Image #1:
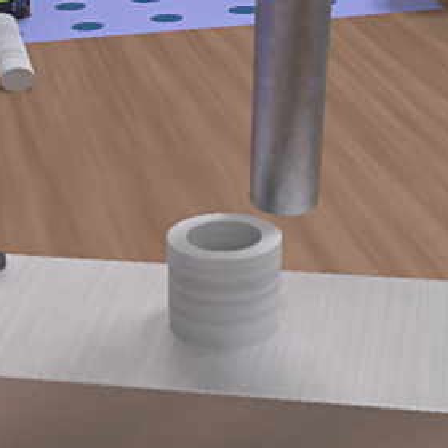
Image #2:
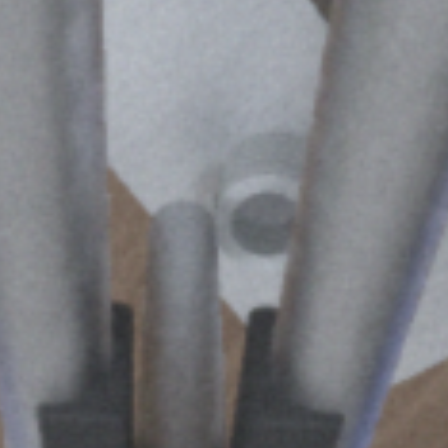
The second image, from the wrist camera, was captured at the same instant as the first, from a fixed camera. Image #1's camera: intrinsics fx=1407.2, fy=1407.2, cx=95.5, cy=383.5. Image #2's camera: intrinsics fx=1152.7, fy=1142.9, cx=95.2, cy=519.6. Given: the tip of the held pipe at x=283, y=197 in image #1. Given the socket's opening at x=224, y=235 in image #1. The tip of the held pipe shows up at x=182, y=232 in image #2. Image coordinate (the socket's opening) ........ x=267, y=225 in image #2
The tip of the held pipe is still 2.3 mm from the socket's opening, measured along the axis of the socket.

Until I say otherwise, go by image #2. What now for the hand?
Swing the held pipe's rear end 5 degrees to the left and 8 degrees away from the viewer, pivoting on its leading end. Shift the held pipe 14 mm to the right and 2 mm toward the viewer. Then push it straight in.
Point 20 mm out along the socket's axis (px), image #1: x=224, y=112
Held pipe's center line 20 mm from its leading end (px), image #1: x=289, y=84
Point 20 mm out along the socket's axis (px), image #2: x=260, y=292
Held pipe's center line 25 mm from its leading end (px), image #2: x=181, y=300
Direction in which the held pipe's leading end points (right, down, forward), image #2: [0.06, -0.60, 0.79]
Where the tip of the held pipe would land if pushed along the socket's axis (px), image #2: x=183, y=225
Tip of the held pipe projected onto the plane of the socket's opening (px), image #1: x=283, y=210

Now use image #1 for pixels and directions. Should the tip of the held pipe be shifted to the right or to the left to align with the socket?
Left
